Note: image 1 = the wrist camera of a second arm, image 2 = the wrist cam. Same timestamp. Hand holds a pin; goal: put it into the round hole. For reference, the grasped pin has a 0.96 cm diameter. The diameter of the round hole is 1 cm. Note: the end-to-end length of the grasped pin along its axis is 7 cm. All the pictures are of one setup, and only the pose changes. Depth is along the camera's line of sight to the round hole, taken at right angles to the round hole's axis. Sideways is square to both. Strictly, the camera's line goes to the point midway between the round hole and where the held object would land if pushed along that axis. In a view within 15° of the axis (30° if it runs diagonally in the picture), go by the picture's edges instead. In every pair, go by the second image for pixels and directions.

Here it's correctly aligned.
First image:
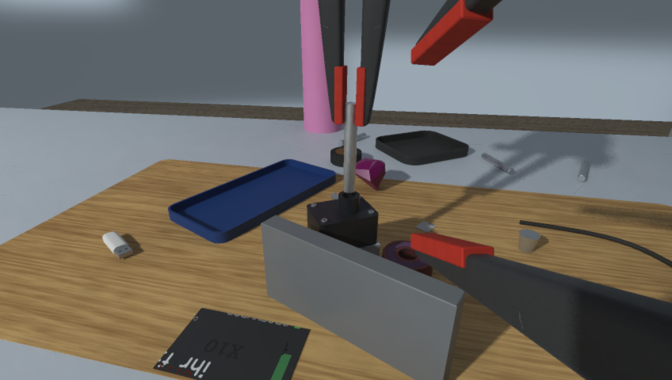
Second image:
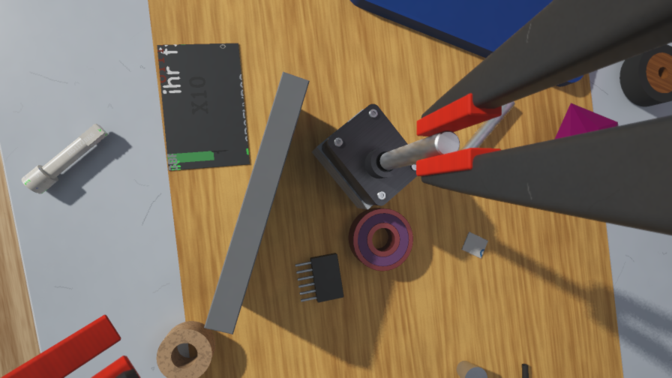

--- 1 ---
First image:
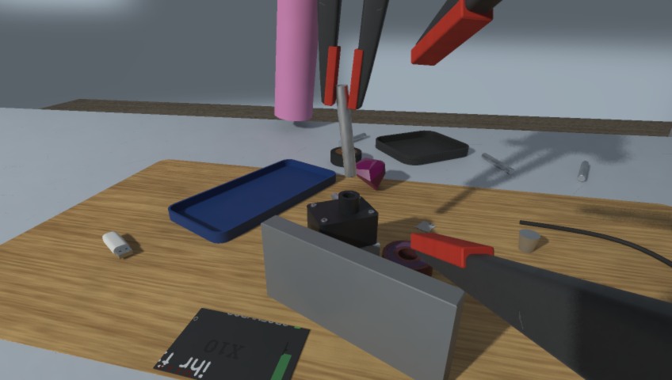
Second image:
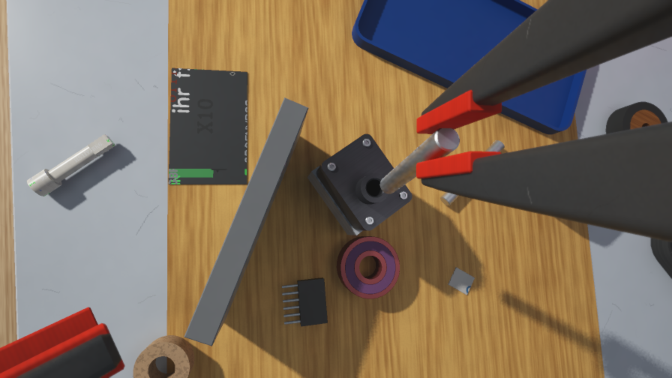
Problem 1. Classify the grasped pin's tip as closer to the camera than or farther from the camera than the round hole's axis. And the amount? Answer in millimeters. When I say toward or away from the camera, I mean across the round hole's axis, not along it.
Farther, 2 mm

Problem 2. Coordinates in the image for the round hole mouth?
(375, 187)

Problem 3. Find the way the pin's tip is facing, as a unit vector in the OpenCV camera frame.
[-0.17, 0.23, 0.96]

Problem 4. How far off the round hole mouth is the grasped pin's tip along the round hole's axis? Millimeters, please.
16 mm

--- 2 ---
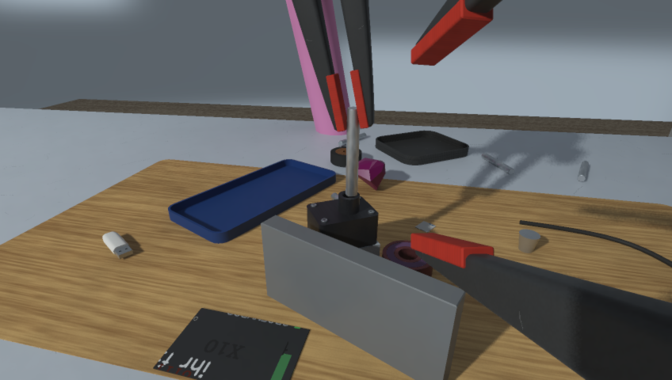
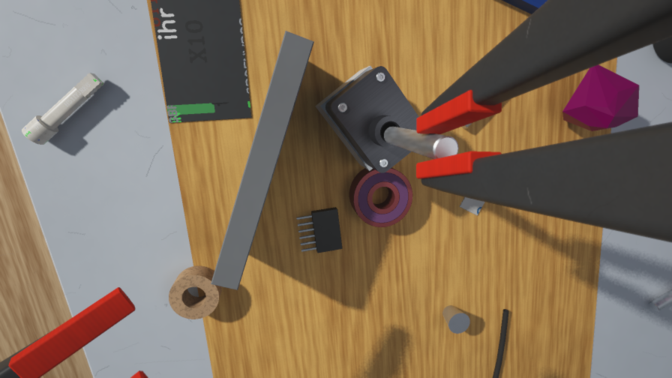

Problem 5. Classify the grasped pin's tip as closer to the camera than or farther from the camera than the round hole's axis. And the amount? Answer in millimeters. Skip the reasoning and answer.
Farther, 1 mm

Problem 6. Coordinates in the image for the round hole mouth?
(390, 132)

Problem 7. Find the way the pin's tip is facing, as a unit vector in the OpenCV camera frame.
[-0.13, -0.21, 0.97]

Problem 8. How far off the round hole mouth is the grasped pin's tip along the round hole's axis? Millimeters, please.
0 mm
